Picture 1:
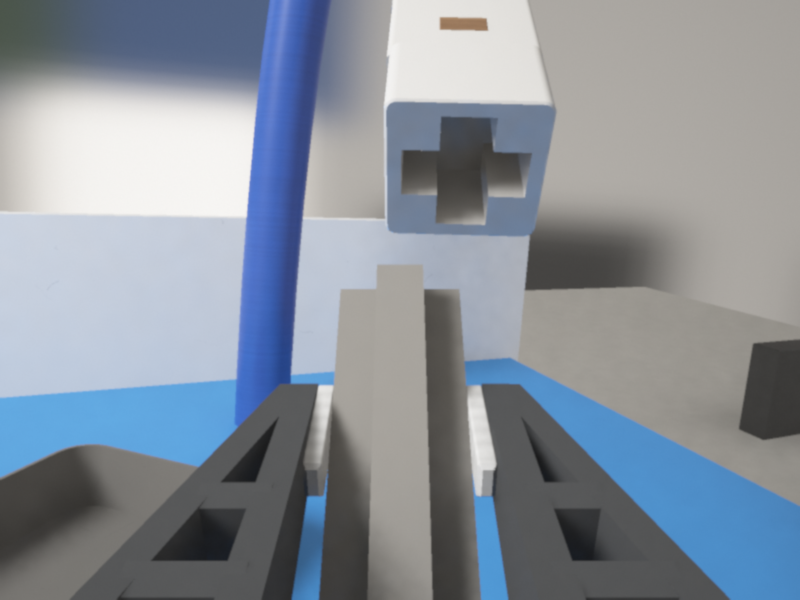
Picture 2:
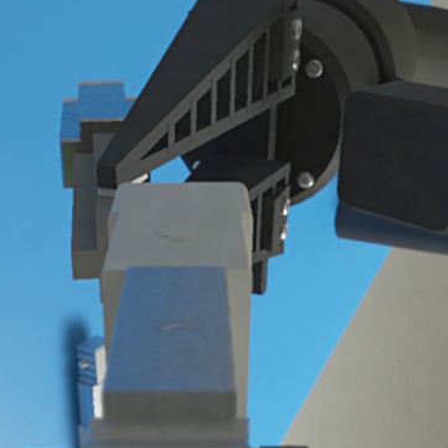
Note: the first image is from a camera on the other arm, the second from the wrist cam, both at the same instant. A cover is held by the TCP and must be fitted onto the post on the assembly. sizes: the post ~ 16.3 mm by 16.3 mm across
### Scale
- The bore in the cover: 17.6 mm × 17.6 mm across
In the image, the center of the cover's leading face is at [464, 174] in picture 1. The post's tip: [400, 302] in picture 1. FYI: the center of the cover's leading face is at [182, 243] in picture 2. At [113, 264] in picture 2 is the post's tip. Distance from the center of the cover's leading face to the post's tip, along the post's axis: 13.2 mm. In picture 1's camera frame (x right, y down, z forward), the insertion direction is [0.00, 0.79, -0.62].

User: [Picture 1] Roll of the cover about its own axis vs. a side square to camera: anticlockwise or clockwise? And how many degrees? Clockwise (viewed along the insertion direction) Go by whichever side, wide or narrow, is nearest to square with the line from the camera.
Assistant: 7 degrees anticlockwise
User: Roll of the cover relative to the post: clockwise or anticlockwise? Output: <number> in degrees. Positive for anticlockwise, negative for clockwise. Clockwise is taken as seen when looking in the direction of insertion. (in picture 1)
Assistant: 0
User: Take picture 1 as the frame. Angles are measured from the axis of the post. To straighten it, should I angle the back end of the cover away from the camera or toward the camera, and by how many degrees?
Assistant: Toward the camera, 7 degrees
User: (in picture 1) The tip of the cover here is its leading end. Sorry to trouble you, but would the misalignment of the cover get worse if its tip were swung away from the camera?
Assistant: No
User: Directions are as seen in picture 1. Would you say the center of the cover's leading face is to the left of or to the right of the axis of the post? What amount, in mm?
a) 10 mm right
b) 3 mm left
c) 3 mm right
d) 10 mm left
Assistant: a
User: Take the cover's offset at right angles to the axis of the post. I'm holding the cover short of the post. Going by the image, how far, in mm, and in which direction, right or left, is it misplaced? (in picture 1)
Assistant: 10 mm, right
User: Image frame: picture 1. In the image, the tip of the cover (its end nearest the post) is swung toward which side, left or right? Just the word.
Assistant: left
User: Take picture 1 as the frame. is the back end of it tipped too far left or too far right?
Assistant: right
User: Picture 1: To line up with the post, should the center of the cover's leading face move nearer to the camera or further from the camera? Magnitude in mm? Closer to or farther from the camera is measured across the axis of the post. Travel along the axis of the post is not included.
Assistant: 11 mm further
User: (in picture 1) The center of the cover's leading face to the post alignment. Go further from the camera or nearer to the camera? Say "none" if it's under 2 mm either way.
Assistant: Further
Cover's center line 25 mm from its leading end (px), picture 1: [459, 86]
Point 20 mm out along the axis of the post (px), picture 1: [400, 203]
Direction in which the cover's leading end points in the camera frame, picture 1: [-0.04, 0.71, -0.71]
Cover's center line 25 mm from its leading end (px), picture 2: [179, 301]
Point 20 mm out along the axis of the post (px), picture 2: [117, 309]
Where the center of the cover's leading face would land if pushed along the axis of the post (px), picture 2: [174, 218]
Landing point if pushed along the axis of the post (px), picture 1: [470, 244]
